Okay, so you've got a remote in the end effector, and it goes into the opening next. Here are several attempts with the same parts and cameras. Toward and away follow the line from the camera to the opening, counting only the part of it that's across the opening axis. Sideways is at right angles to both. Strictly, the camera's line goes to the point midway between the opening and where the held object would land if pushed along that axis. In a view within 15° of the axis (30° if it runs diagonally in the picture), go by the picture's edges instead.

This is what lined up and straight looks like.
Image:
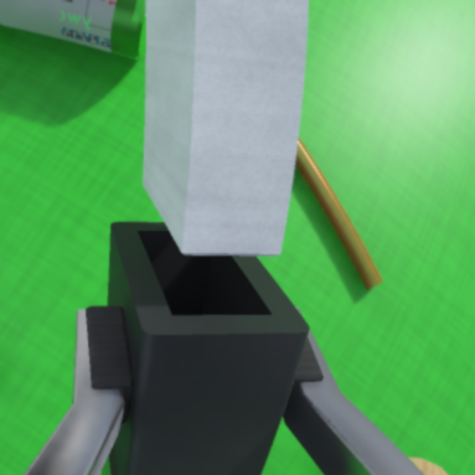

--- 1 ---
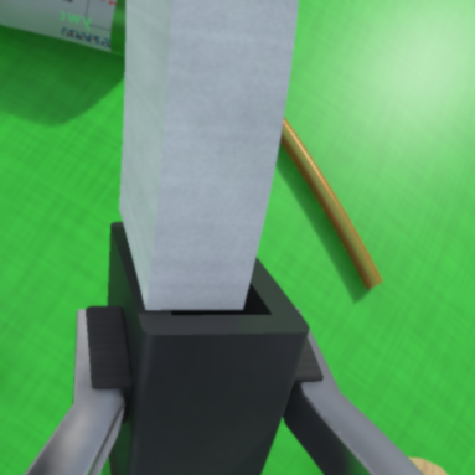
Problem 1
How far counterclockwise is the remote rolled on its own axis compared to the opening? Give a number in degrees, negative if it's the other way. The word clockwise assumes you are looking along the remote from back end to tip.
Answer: 0

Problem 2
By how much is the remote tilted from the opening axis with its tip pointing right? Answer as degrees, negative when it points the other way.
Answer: -2

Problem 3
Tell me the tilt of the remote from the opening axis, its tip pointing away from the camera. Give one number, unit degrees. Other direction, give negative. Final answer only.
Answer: 7

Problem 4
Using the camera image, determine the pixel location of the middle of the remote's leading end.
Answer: (173, 255)

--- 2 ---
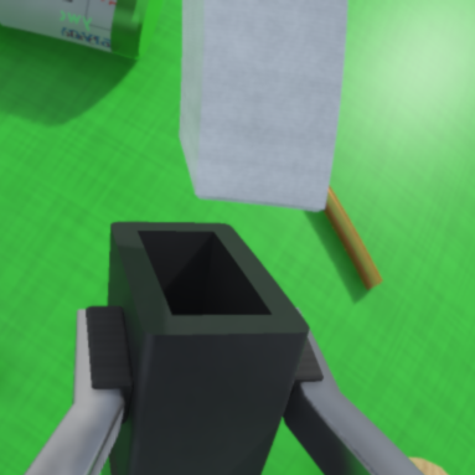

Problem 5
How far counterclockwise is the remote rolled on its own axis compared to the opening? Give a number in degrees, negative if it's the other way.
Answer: -11

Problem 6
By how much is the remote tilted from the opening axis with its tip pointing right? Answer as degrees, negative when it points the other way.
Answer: 0

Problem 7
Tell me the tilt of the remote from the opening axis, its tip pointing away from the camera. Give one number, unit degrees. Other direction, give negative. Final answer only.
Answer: 0

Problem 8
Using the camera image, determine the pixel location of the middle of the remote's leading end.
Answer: (239, 169)

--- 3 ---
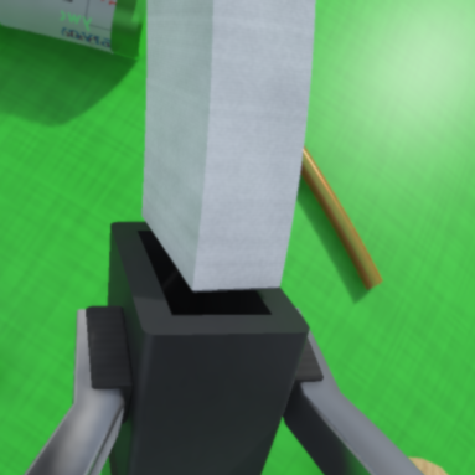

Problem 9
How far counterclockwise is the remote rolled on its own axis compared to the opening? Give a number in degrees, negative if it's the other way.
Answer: 4

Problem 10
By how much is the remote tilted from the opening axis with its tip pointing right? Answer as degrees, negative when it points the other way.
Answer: 0

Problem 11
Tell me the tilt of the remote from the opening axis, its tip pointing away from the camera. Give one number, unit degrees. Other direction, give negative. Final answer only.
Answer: 0

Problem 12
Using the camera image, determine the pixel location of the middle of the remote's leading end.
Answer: (203, 249)

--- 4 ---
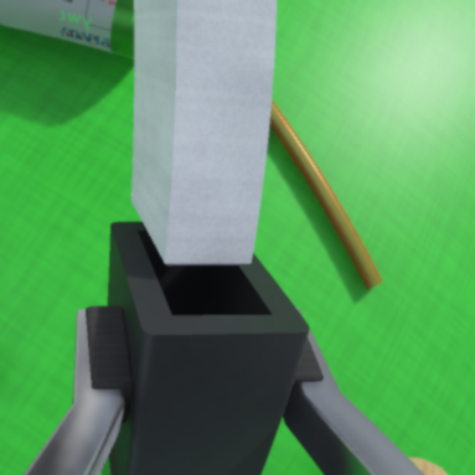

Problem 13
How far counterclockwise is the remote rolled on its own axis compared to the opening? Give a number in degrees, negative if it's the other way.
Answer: 1

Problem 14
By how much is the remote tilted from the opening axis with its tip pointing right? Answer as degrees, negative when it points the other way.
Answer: 0

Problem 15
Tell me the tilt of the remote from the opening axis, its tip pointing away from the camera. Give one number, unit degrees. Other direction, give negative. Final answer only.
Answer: 0

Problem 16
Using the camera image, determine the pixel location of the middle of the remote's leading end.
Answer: (184, 231)

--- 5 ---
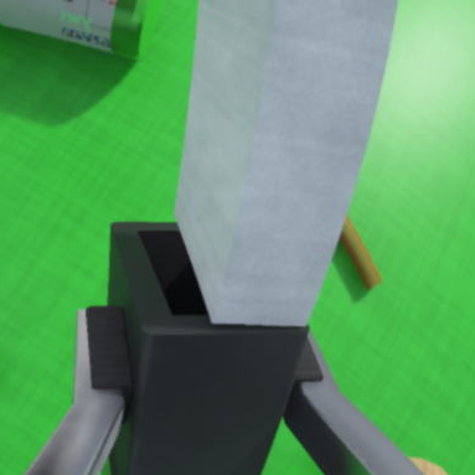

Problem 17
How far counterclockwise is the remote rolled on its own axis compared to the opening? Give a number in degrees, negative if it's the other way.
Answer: -2

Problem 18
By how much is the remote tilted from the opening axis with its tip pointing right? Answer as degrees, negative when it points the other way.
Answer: -4

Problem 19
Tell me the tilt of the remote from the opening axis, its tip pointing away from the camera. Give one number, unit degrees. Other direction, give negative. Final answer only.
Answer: 7

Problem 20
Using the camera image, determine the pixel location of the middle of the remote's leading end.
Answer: (233, 265)

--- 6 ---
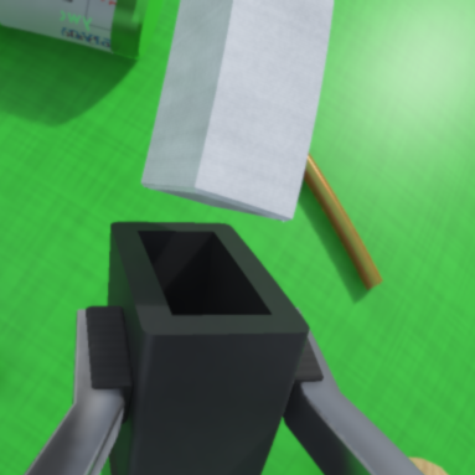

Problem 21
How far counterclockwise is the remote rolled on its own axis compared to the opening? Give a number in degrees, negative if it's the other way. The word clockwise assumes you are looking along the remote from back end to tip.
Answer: 0

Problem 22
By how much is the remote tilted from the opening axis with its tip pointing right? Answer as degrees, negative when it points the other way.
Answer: -8

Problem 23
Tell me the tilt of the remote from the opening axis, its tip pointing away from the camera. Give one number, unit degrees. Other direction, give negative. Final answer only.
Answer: -20

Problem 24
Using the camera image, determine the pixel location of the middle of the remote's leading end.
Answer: (205, 201)

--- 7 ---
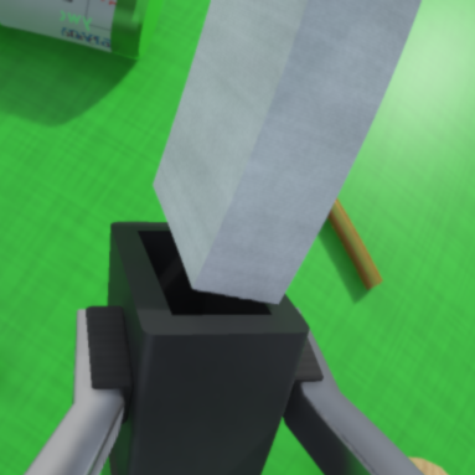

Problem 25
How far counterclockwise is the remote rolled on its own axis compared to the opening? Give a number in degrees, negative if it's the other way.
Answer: 2

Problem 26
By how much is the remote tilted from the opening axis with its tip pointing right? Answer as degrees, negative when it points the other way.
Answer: -15

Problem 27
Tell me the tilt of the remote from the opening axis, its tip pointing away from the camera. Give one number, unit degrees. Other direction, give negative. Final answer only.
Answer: 6

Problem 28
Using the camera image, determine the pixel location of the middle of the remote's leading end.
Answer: (209, 240)
